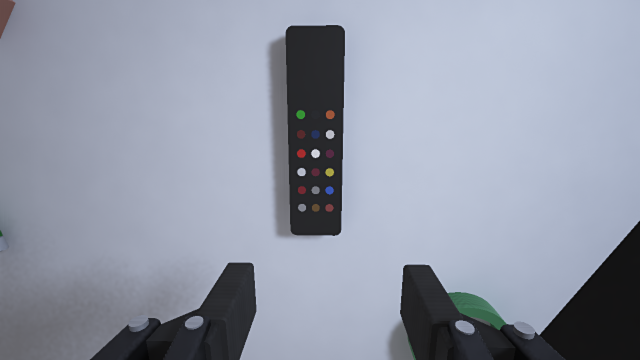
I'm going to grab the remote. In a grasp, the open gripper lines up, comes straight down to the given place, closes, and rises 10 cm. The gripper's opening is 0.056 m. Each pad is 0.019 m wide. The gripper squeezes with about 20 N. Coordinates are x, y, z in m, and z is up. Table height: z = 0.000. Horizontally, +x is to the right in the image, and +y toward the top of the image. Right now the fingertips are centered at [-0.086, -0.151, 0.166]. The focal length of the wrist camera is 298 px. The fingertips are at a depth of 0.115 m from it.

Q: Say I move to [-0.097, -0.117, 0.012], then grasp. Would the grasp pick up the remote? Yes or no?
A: Yes
